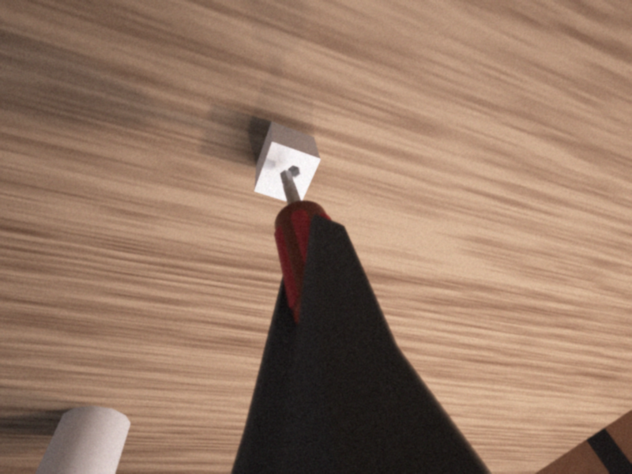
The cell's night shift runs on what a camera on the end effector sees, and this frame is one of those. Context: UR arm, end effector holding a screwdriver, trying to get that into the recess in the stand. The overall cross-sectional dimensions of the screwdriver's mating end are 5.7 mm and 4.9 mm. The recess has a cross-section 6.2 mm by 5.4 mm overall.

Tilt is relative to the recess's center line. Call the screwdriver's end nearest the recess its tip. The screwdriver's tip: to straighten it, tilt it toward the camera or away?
Away, by 3°.
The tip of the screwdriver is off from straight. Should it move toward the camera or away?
away
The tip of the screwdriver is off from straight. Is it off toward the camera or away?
toward
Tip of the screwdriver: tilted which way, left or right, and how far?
6° to the left
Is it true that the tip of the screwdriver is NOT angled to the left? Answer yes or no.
no
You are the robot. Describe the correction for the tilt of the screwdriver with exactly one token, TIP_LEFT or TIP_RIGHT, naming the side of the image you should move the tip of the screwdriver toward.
TIP_RIGHT
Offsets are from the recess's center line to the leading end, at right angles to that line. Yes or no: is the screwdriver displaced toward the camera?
Yes
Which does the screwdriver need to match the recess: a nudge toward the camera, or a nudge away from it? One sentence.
It needs a nudge away from the camera.
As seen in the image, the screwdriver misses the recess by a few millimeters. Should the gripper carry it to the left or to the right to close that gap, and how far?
To the right, 3.8 mm
